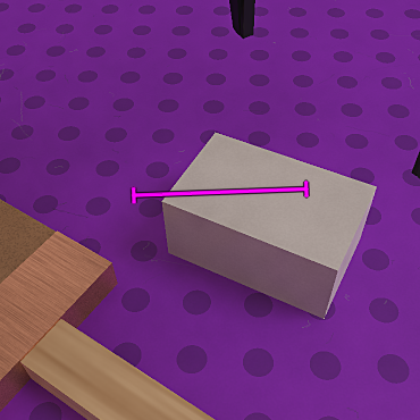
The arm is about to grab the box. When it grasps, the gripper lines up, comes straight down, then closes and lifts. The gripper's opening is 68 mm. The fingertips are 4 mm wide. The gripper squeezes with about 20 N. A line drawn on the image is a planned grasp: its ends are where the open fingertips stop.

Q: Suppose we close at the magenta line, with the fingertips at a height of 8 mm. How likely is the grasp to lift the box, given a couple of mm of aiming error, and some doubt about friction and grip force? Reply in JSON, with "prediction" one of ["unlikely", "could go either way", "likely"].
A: {"prediction": "unlikely"}
